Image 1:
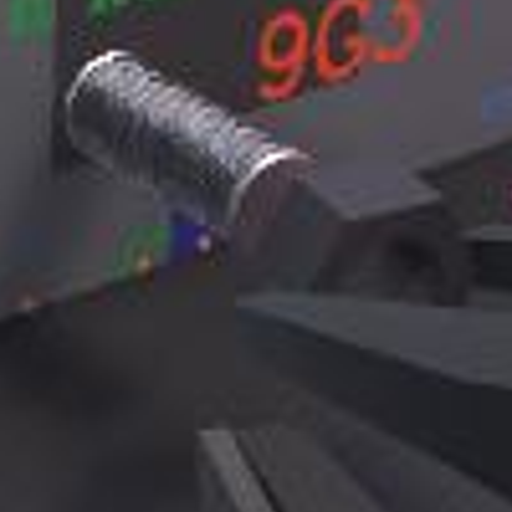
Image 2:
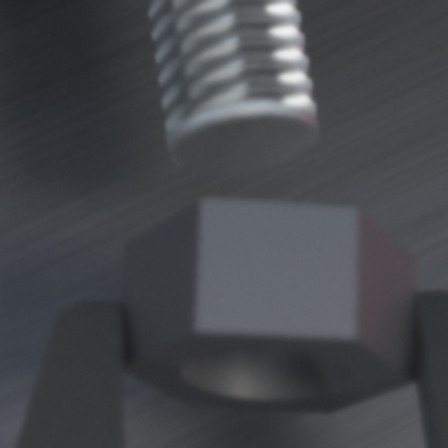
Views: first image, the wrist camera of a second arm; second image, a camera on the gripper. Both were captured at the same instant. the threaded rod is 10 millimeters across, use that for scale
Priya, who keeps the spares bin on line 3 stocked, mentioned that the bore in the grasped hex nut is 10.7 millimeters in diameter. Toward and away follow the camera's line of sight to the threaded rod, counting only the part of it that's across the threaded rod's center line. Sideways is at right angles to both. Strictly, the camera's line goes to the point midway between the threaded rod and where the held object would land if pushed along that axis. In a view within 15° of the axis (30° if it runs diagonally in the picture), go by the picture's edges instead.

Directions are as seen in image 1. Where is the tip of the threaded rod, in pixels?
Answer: (276, 205)

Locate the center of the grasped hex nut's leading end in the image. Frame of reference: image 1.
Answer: (332, 249)

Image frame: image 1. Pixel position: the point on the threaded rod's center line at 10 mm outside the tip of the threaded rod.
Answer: (355, 253)

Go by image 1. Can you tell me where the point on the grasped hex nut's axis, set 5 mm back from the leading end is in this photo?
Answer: (364, 277)

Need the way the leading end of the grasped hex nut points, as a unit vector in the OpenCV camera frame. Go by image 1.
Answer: [-0.35, -0.41, 0.84]

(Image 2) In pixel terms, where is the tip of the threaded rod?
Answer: (244, 145)

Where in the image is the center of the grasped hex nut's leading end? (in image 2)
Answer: (271, 246)

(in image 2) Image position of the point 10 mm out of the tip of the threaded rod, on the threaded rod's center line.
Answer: (268, 292)

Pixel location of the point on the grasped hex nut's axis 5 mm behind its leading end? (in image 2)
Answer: (268, 321)

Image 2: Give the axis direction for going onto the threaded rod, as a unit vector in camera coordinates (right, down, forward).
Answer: [-0.14, -0.95, 0.28]

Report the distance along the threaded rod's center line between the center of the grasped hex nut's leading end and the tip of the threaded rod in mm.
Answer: 6.5 mm

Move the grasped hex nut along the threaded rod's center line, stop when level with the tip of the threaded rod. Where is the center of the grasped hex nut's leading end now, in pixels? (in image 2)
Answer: (255, 153)

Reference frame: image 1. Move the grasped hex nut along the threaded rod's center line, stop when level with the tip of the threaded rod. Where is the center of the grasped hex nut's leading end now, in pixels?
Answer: (282, 218)

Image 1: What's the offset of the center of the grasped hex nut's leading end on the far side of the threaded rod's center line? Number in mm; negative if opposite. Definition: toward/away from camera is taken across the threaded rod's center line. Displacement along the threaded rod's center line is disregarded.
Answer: 1.6

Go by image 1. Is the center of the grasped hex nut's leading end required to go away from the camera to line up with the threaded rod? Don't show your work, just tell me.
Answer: no

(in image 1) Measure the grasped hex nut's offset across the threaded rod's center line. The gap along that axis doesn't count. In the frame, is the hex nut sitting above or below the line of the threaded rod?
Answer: Below

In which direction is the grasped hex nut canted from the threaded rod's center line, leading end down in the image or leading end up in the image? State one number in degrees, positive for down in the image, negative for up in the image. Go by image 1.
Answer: -6.6

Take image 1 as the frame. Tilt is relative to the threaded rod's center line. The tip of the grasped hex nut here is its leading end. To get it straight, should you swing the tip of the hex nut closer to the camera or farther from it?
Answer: closer

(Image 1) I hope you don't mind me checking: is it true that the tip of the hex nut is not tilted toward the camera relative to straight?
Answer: Yes
